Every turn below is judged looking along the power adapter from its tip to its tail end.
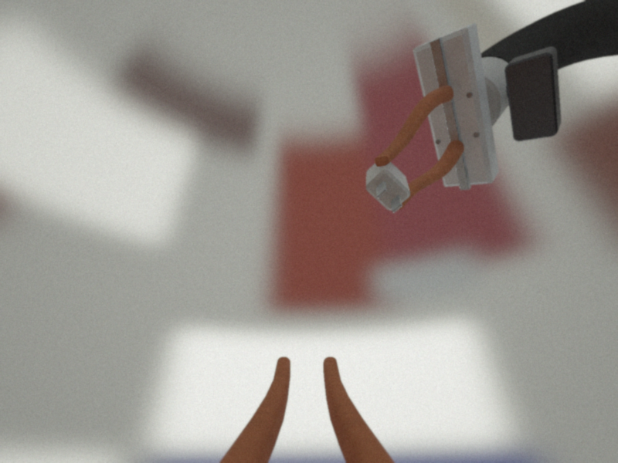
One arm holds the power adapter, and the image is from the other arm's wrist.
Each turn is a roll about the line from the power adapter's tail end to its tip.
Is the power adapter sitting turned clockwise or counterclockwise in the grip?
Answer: Counterclockwise
